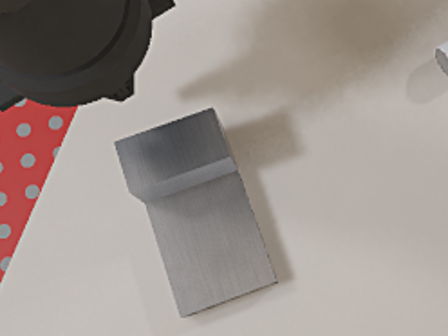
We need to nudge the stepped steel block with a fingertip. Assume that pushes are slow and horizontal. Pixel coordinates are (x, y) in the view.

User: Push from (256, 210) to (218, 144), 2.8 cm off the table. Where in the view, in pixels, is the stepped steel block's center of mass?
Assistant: (192, 192)

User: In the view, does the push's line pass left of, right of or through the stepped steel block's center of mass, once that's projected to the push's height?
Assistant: Right of it

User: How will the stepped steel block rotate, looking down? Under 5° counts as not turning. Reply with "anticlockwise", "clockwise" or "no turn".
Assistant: anticlockwise
